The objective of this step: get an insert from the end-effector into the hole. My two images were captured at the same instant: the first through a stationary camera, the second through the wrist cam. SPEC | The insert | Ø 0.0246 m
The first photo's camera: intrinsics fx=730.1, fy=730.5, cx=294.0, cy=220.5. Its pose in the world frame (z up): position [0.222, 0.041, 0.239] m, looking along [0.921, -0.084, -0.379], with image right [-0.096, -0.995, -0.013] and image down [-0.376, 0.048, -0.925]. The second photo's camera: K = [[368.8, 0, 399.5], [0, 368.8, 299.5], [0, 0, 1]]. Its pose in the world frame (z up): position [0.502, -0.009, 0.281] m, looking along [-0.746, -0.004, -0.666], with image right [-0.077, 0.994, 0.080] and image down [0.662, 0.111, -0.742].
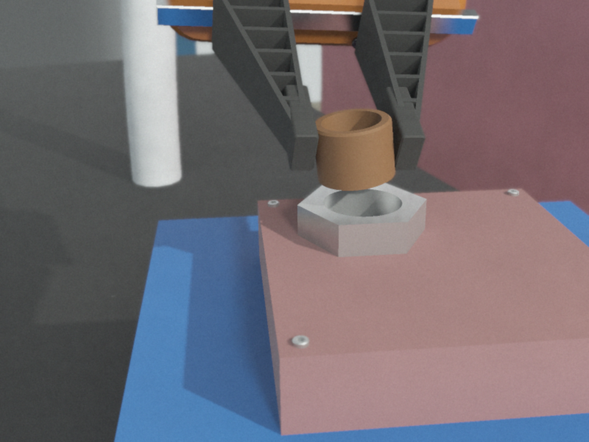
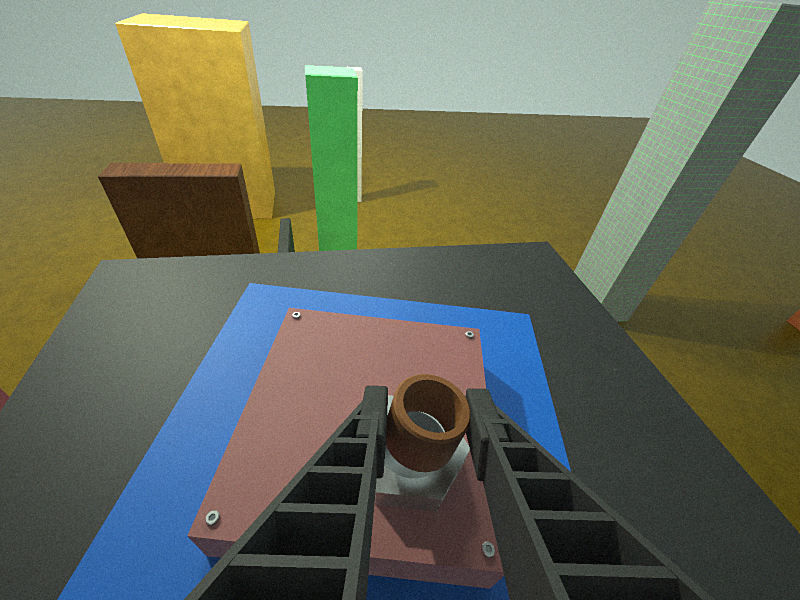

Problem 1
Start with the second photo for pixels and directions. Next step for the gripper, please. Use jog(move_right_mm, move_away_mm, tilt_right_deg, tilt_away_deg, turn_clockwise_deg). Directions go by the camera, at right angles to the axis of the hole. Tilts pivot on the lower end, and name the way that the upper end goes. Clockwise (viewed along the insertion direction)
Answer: jog(-2.1, 1.7, -6, -4, 0)
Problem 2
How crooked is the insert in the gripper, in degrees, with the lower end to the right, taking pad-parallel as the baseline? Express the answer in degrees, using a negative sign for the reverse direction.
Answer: -10.4
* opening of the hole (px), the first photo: [362, 202]
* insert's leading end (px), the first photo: [356, 174]
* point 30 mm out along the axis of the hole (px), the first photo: [364, 109]
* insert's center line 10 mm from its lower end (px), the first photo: [353, 145]
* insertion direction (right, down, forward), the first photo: [0.01, 0.93, 0.38]
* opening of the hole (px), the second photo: [411, 442]
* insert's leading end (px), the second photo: [419, 435]
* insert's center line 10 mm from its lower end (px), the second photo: [426, 419]
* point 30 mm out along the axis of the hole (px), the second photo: [421, 393]
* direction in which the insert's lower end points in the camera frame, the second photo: [-0.20, 0.76, 0.62]
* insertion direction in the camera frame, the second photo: [-0.08, 0.74, 0.67]
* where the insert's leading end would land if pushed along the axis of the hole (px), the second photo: [416, 447]
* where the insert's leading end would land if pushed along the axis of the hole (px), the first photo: [355, 200]
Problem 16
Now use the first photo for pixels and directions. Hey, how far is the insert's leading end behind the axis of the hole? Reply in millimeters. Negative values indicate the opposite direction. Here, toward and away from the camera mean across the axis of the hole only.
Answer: 1.6
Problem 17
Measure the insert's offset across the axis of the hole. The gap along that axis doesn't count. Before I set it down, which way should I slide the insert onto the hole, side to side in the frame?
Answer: Right
